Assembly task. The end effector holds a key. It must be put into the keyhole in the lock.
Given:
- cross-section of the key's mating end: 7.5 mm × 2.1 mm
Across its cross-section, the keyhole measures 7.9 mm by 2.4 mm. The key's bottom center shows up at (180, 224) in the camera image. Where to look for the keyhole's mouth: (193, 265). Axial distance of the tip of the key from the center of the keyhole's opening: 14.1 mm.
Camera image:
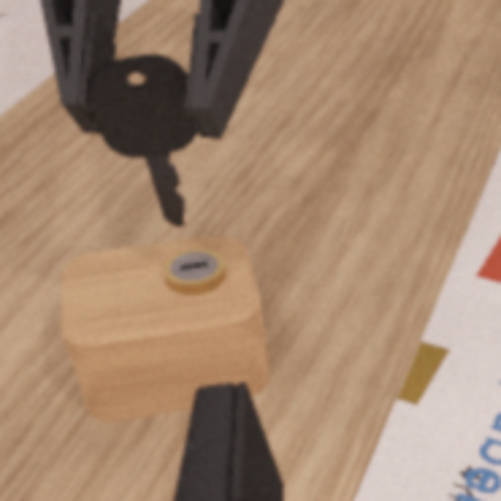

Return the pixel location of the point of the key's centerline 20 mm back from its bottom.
(161, 159)

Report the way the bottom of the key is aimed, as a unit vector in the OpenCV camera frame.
[0.08, 0.71, 0.70]

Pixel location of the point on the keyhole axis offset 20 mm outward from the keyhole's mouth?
(183, 205)

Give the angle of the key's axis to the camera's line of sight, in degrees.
58

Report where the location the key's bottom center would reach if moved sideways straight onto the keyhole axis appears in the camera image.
(186, 224)

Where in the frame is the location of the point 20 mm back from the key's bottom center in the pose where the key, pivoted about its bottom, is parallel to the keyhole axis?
(168, 159)

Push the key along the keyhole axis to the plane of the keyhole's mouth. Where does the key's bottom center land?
(188, 266)

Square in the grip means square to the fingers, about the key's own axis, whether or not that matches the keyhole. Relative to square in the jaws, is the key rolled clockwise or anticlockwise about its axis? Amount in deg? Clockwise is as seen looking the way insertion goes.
Unclear from this view: somewhere between 9° clockwise and 32° anticlockwise. A closer look or another angle would help.

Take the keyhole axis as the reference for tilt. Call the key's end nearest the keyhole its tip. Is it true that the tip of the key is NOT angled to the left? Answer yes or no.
yes

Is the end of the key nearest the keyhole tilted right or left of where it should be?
right

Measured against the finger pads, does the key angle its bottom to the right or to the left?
right

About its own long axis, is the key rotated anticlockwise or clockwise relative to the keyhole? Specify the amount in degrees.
Can't tell exactly from this view: probably between 33° clockwise and 8° anticlockwise. I'd look again from closer, or from another side.
